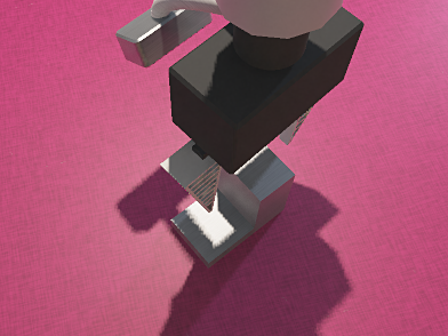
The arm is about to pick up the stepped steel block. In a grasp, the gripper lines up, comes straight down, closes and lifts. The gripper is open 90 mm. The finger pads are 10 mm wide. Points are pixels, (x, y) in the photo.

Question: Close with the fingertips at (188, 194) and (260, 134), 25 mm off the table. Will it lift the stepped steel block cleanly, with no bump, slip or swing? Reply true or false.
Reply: false
